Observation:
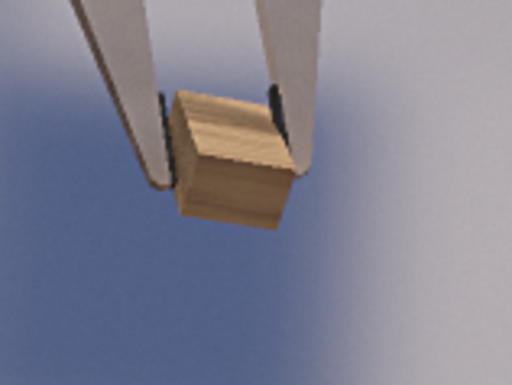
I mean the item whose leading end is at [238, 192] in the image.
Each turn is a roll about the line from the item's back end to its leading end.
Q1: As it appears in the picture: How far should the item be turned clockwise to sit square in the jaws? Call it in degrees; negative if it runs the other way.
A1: -13
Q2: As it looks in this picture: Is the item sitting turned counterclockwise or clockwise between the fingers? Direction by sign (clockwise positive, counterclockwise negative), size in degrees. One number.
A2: 13
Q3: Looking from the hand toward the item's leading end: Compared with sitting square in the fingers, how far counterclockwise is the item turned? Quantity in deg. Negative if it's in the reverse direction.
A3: 13
